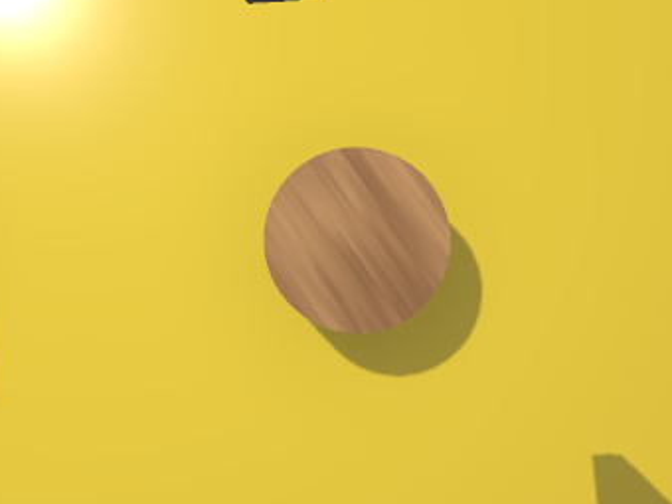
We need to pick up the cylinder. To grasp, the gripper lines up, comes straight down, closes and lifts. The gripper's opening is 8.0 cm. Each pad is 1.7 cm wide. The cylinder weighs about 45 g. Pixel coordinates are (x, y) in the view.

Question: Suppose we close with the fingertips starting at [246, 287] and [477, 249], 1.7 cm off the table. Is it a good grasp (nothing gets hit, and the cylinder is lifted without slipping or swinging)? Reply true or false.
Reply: true
